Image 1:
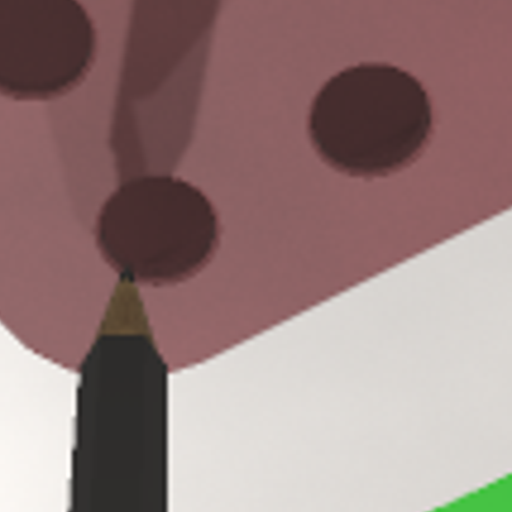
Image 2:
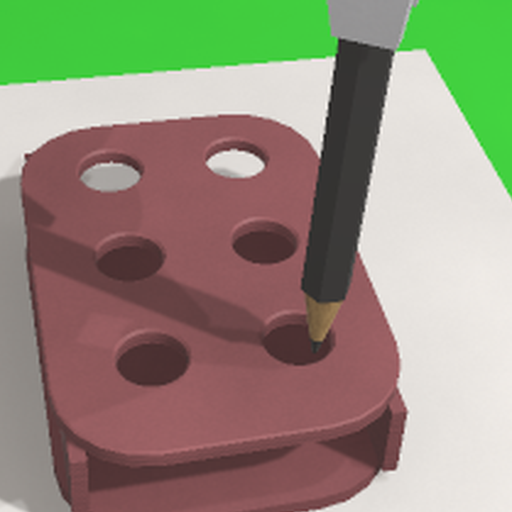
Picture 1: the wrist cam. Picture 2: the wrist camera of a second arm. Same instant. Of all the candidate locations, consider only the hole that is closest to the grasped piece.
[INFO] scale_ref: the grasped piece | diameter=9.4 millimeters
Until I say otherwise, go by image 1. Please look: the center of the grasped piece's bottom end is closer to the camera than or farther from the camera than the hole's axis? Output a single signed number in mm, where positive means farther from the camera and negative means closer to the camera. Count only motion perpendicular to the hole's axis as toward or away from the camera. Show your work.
Image 1: leading end at (127, 268), hole at (158, 231)
Image 2: leading end at (314, 351), hole at (297, 336)
Let g be the gap along the axis, d the offset away from image 1's camera, and s the offset to the right in image 1
s ≈ -3.7 mm
In image 1 it looks 4.0 mm out along the axis: 0.51 g + 0.86 d + 0.02 s = 4.0
In image 2 it looks -2.4 mm out along the axis: 0.69 g - 0.12 d + 0.71 s = -2.4
Solving: g = 1.0 mm, d = 4.1 mm
Answer: +4.1
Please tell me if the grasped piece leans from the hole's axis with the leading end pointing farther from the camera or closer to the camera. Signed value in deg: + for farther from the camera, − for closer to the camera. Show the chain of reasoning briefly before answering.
If it were straight, the grasped piece would be seen about 32° from end-on
It's seen about 34° from end-on
Its back end leans 34 - 32 = 2° farther from the camera, so its leading end points closer to the camera
Answer: -2
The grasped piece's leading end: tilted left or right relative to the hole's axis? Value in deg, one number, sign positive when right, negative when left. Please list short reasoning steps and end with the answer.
Leading end at (127, 268)
30 mm back along its center line: (120, 440)
If it were straight, that would be at (131, 429)
The difference has a component of 11.8 px left
At about 10.03 px/mm, that's 11.8 / 10.03 = 1.2 mm
Its back end leans asin(1.2 / 30) = 2° that way, so its leading end points right
Answer: +2
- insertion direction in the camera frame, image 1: [0.00, -0.35, 0.94]
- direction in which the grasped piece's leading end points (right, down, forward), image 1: [0.04, -0.39, 0.92]
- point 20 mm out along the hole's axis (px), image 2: (305, 260)
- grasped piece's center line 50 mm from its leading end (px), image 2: (348, 151)
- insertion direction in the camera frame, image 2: [-0.07, 0.78, 0.62]
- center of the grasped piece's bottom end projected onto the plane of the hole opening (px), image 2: (314, 355)
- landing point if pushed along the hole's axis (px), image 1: (127, 263)
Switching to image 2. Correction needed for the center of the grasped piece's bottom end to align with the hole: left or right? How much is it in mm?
left, 3.5 mm
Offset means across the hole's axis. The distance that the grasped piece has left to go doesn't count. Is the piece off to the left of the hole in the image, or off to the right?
It's off to the right.
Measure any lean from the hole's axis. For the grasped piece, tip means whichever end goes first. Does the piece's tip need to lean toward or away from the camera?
It needs to lean toward the camera.
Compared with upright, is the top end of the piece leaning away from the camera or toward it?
toward
